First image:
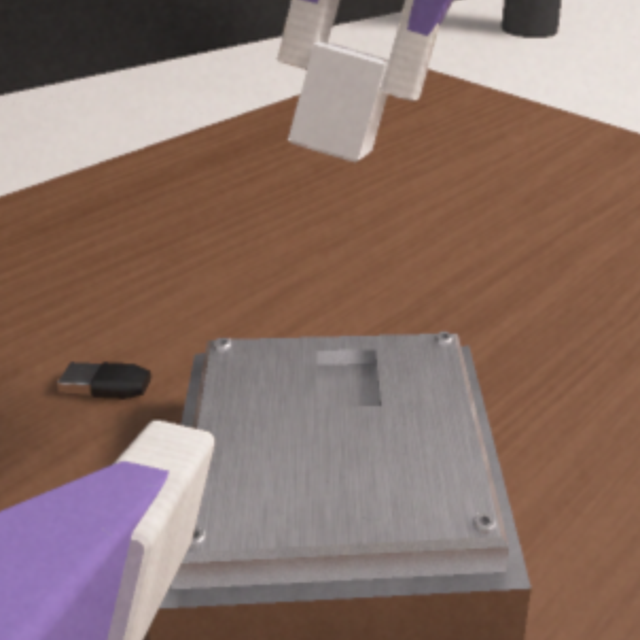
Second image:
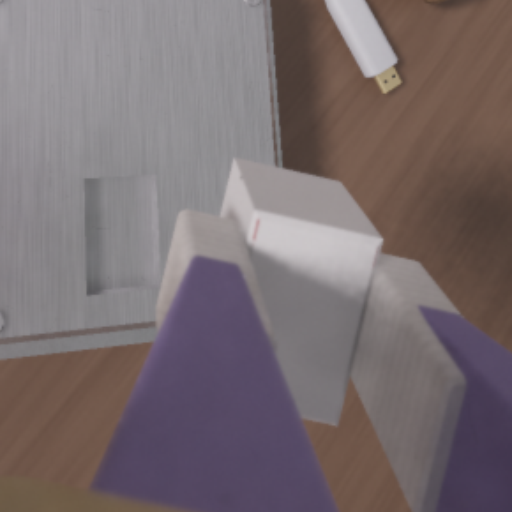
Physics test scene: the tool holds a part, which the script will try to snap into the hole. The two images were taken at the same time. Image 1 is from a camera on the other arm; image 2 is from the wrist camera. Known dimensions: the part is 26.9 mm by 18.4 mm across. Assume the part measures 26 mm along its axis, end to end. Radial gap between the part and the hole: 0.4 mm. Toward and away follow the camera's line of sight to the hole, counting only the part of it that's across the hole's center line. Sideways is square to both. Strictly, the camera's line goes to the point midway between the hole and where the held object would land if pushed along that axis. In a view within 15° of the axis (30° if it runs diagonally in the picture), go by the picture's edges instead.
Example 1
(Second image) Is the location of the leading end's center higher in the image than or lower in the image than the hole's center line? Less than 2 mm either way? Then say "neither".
higher
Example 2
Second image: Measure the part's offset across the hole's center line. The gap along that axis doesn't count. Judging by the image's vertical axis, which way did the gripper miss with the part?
Up
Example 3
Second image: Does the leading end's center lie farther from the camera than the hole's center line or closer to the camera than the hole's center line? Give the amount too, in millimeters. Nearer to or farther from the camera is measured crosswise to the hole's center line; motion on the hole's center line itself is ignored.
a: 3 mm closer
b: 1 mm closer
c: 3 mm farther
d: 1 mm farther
c
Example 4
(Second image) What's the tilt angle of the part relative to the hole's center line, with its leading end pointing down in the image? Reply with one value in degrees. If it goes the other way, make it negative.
-20
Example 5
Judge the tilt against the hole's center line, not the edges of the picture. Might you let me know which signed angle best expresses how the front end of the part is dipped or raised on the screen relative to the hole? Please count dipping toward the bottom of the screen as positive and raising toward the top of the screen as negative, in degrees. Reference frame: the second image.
-20°
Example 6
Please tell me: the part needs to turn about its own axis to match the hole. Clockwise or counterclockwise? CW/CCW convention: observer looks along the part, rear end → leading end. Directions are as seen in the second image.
counterclockwise
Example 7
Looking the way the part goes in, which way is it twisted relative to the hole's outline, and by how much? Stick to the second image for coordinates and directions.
Clockwise, 13°
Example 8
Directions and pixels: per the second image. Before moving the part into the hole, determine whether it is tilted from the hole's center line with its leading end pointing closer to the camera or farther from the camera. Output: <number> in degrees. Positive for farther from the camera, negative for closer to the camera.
10
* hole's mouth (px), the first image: (347, 377)
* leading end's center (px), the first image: (331, 148)
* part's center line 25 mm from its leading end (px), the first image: (356, 56)
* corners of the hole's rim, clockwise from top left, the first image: (316, 350), (375, 349), (381, 405), (316, 408)
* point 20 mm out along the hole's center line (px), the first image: (347, 323)
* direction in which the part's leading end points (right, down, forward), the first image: [-0.27, 0.95, 0.15]
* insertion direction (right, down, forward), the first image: [-0.03, 0.90, 0.44]
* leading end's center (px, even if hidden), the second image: (267, 245)
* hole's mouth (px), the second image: (122, 233)
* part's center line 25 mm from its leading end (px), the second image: (295, 316)
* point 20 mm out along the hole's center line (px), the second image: (144, 241)
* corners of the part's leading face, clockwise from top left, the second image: (237, 161), (333, 183), (298, 327), (202, 306)
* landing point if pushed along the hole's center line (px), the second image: (140, 211)
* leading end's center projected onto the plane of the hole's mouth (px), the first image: (332, 388)
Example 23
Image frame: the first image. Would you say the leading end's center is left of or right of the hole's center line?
left
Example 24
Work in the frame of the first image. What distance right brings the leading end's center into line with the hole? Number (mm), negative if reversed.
5
